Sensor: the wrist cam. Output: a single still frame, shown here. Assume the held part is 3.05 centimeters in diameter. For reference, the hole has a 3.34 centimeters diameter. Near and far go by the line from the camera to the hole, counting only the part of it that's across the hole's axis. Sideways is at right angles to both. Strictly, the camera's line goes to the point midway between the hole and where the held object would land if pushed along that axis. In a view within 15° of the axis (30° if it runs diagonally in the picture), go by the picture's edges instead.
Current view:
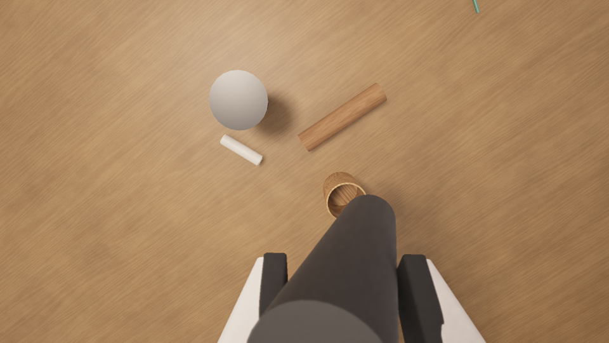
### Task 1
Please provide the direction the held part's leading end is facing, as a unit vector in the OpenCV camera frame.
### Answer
[0.28, -0.08, 0.96]

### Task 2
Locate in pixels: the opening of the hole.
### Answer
(346, 202)

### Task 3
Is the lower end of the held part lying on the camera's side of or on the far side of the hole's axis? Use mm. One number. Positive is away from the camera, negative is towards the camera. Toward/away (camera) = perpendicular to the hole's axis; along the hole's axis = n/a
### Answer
-13.6

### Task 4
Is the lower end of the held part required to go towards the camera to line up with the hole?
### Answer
No

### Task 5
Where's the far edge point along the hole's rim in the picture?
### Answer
(355, 218)

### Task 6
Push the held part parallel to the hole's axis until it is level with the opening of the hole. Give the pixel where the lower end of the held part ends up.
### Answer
(347, 185)

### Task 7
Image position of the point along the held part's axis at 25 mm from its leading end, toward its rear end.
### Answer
(364, 231)

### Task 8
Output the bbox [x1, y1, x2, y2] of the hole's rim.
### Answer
[327, 184, 366, 220]

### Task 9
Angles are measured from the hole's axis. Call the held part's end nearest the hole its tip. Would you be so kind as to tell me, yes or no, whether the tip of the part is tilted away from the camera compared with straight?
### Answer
Yes

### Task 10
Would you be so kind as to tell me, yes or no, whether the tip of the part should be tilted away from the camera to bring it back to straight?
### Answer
No

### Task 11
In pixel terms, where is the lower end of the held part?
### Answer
(368, 220)

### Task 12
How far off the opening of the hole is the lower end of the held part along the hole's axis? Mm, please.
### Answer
Unclear from this far: roughly 71 to 99 mm. A closer look would settle it.

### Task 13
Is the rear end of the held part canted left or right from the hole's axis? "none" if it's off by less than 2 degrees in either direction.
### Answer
Left

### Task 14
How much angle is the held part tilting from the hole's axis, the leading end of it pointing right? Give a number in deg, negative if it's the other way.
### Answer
11.4
